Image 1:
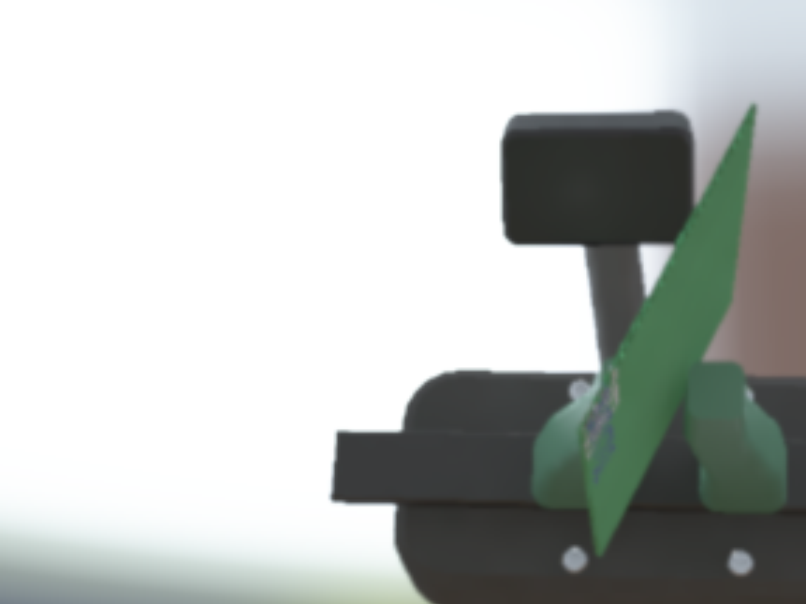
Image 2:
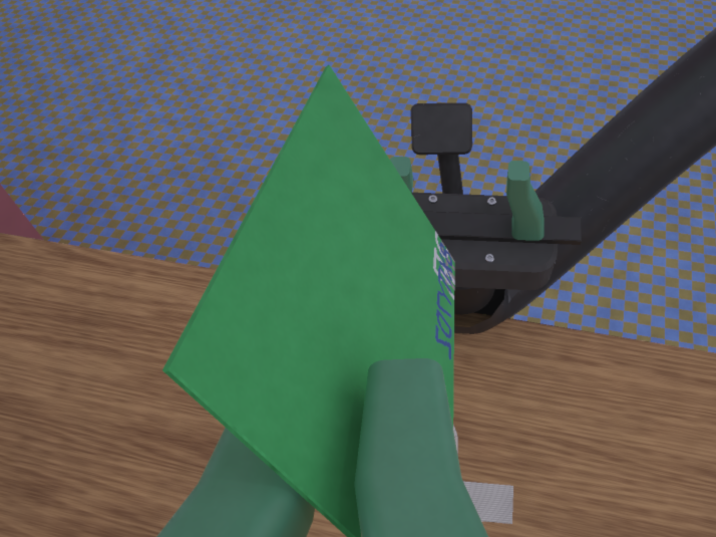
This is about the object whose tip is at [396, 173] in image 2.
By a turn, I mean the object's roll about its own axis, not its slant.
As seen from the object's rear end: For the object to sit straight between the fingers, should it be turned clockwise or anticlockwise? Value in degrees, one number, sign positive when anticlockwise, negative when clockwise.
-25.6

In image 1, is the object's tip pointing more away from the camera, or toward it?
toward
